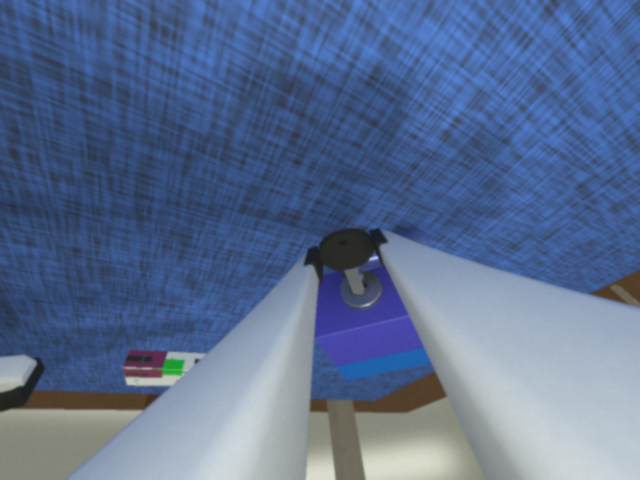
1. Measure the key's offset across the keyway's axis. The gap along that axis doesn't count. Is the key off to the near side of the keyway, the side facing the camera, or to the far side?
near
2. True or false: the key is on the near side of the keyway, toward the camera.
True
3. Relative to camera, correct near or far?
Far
